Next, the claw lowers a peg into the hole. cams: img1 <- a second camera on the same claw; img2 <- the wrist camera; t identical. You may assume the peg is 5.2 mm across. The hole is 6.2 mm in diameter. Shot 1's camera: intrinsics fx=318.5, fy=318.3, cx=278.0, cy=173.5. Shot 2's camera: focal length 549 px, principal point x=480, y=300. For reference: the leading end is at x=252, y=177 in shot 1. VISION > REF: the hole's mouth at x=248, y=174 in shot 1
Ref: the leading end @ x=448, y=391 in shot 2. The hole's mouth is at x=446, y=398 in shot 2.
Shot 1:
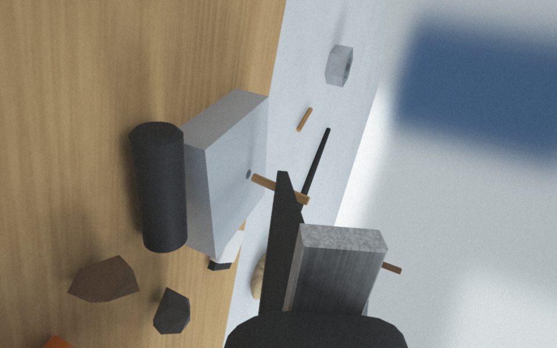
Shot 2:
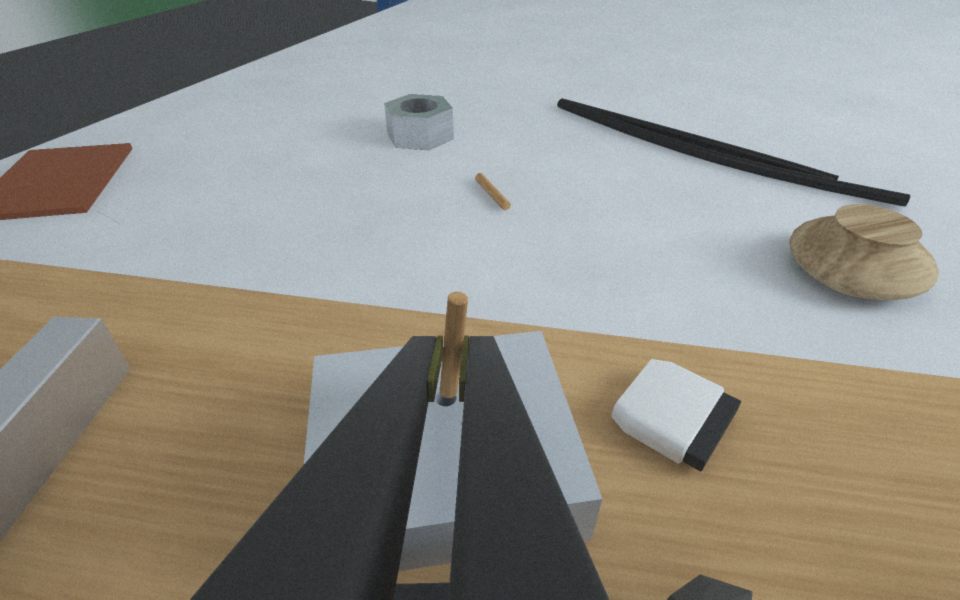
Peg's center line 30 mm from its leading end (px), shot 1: x=299, y=197
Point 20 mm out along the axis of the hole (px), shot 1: x=279, y=184
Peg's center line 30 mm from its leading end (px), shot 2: x=456, y=313
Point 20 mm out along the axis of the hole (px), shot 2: x=443, y=349
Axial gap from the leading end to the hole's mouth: 3.1 mm
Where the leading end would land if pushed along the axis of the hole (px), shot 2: x=448, y=398
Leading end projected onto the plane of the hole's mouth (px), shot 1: x=248, y=175

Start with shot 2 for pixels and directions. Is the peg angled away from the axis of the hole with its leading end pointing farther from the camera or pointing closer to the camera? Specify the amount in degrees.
0°

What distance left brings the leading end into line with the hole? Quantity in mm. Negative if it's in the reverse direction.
0.8

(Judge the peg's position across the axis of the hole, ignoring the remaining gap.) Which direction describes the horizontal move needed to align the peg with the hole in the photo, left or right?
Left

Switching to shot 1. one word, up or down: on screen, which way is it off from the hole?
down

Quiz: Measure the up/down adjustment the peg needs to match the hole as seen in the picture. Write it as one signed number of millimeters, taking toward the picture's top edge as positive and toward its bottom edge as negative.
+0.8 mm
